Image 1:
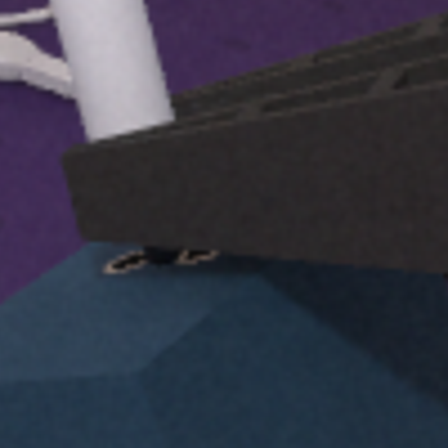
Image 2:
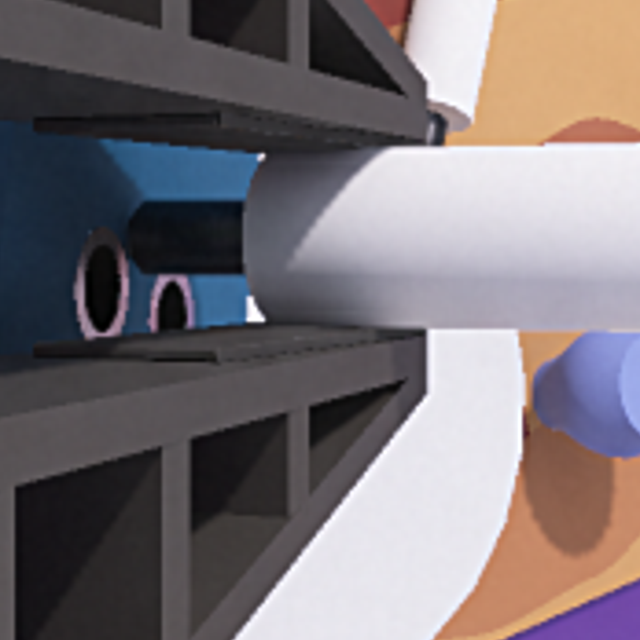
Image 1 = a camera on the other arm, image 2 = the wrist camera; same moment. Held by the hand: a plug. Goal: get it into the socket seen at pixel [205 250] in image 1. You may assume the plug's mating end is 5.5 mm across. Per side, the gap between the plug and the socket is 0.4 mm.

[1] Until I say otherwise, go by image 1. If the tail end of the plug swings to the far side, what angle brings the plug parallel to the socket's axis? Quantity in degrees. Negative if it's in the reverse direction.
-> 2
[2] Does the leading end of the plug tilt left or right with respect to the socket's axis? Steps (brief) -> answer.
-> Leading end at [166, 260]
30 mm back along its center line: [111, 54]
If it were straight, that would be at [95, 58]
The difference has a component of 16.3 px right
At about 7.32 px/mm, that's 16.3 / 7.32 = 2.2 mm
Its tail end leans asin(2.2 / 30) = 4° that way, so its leading end points left
Answer: Left
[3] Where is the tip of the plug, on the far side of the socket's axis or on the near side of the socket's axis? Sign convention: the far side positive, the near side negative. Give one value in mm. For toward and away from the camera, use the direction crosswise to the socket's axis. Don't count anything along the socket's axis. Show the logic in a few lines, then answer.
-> Image 1: leading end at [166, 260], socket at [205, 250]
Image 2: leading end at [138, 237], socket at [102, 288]
Let g be the gap along the axis, d the offset away from image 1's camera, and s the offset to the right in image 1
s ≈ -5.6 mm
In image 1 it looks 0.4 mm out along the axis: 0.97 g + 0.25 d = 0.4
In image 2 it looks -3.7 mm across the axis (down is positive): 0.9 d + 0.44 s = -3.7
Solving: g = 0.8 mm, d = -1.4 mm
Answer: -1.4
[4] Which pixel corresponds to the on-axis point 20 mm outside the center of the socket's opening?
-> [158, 117]
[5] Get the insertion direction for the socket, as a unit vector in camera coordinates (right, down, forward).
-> [0.34, 0.94, 0.09]
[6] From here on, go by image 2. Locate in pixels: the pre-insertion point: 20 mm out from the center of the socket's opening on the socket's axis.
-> [378, 291]
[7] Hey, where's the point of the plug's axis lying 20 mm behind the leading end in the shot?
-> [400, 237]
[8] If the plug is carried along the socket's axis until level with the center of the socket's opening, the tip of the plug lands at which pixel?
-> [128, 237]
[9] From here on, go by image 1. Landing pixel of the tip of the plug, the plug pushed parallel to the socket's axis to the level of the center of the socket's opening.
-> [168, 265]
